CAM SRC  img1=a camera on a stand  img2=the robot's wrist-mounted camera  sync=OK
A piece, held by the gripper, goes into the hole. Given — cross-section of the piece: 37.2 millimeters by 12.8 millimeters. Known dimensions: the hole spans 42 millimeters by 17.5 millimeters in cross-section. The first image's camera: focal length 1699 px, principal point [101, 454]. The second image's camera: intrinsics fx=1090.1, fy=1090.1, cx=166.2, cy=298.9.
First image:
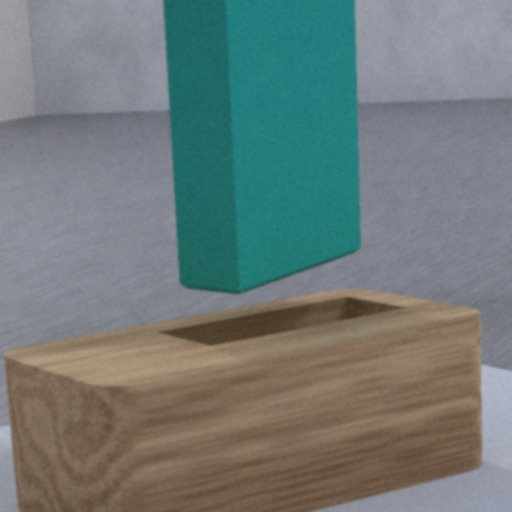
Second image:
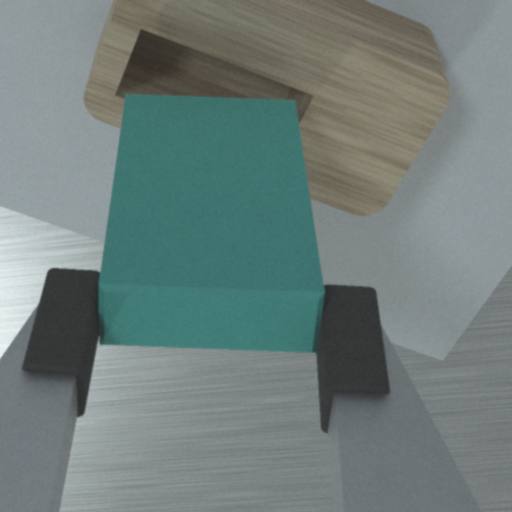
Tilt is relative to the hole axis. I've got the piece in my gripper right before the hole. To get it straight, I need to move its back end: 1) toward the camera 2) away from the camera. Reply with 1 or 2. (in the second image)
2
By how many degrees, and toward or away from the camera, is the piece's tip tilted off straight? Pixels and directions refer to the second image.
2 degrees, away from the camera.
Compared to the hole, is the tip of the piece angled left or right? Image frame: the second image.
Left.
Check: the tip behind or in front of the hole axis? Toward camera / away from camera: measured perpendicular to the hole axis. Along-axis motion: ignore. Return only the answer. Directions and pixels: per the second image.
Behind
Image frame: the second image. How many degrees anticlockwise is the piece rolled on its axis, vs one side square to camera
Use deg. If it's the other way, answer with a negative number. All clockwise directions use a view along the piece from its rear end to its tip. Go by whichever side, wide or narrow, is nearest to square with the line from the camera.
-3
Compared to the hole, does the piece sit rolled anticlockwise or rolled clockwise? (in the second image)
Anticlockwise
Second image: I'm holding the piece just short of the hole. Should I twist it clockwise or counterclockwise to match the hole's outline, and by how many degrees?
Clockwise, 19 degrees.
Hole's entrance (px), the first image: [282, 319]
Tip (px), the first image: [273, 270]
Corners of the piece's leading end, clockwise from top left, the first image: [187, 288], [304, 248], [353, 253], [238, 294]
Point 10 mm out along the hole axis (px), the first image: [280, 263]
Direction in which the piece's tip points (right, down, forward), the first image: [0.07, 0.95, 0.31]
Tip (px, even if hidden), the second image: [208, 121]
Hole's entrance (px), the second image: [213, 95]
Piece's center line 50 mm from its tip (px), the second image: [209, 241]
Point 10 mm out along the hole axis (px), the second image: [212, 116]
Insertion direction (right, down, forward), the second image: [0.07, -0.61, 0.79]
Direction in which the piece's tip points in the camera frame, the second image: [0.03, -0.58, 0.81]
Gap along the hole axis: 8.6 mm
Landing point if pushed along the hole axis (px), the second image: [210, 103]
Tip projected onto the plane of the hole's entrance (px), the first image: [275, 318]
